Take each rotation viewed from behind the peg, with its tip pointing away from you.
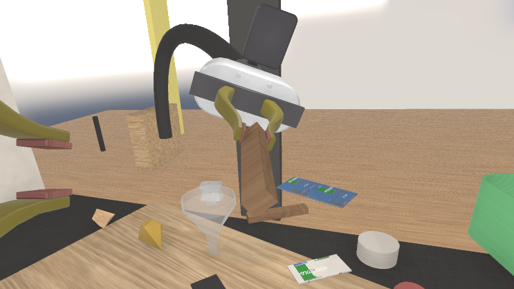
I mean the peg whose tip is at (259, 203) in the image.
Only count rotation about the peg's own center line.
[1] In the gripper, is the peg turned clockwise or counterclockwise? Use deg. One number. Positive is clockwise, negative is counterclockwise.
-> -31
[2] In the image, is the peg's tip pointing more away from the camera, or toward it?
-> toward
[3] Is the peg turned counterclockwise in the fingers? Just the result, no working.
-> yes
